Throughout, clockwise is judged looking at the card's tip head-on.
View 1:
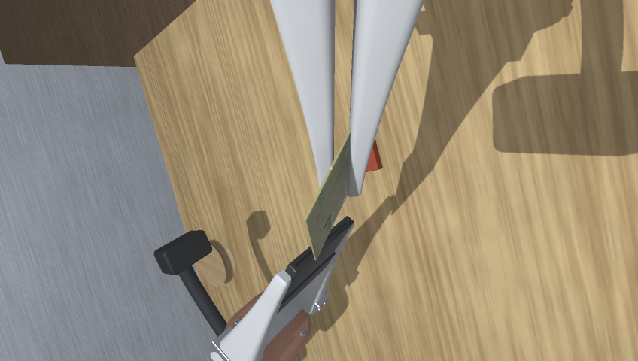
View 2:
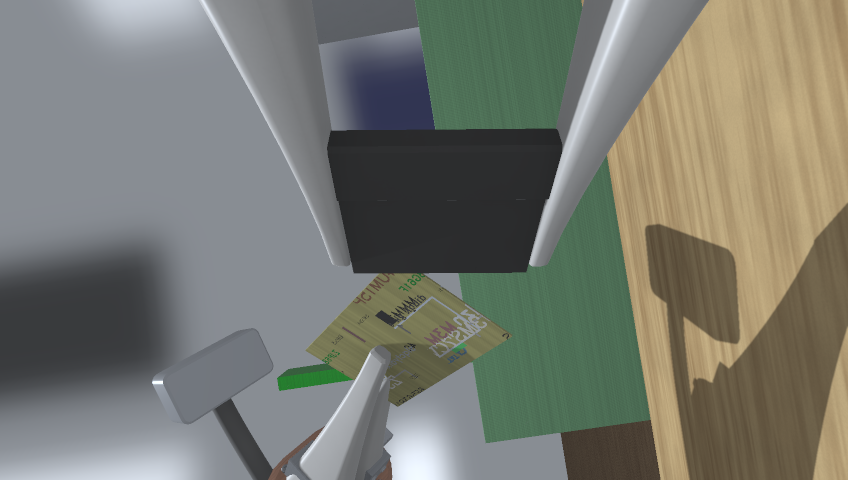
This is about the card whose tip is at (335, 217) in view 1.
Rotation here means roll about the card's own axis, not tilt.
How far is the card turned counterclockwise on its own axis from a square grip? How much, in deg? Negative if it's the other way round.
26
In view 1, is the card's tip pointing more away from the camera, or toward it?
Away
